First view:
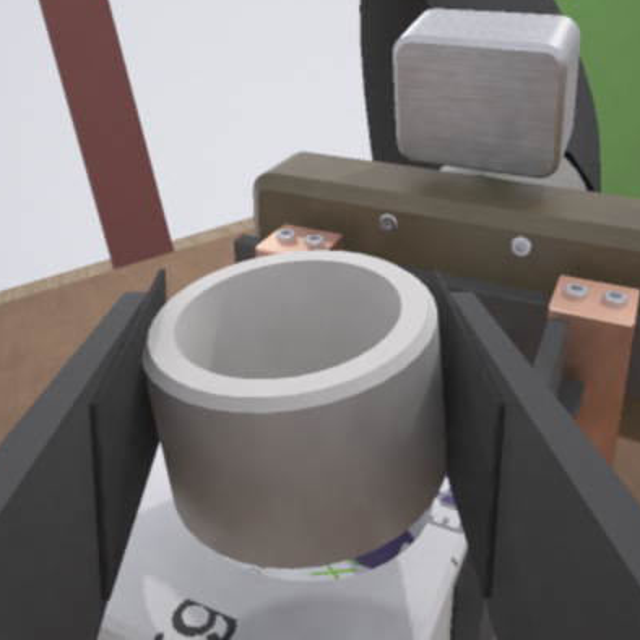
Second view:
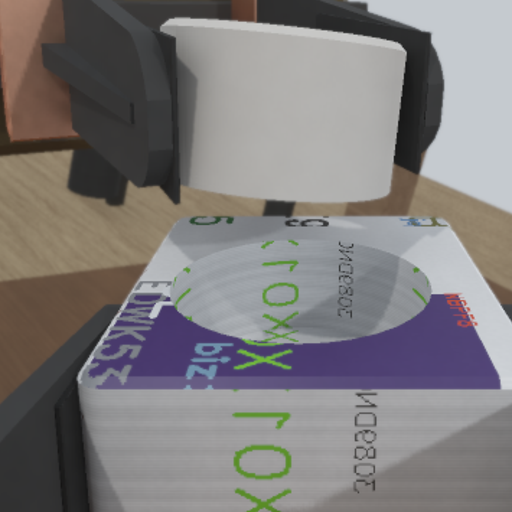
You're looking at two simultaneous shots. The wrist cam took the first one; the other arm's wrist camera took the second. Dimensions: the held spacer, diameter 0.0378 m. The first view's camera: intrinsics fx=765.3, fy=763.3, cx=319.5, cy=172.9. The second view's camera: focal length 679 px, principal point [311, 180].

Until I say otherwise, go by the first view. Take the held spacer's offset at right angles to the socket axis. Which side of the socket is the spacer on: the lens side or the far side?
the lens side
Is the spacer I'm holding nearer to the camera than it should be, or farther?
It's nearer than it should be.
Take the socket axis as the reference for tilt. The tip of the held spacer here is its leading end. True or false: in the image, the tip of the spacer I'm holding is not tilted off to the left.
True
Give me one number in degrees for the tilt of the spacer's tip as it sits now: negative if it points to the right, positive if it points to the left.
-7.5°
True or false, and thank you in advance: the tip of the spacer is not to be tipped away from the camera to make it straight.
True
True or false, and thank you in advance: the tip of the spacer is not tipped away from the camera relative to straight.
False
